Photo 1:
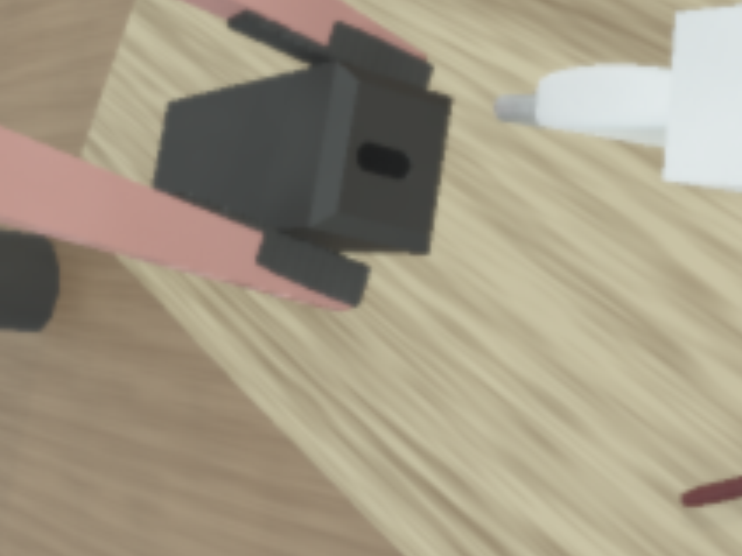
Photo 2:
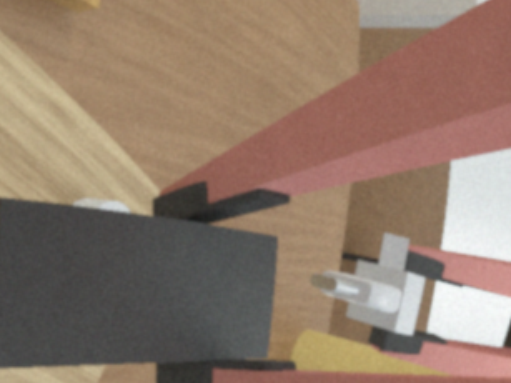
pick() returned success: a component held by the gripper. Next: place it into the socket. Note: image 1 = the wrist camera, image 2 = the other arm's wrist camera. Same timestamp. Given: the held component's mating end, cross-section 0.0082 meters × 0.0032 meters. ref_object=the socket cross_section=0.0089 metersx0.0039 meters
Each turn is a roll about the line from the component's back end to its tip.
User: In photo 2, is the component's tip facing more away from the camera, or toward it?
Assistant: Toward
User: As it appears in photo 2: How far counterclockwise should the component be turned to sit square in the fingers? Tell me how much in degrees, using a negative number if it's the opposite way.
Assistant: -5
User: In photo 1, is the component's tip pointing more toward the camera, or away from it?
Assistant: Away
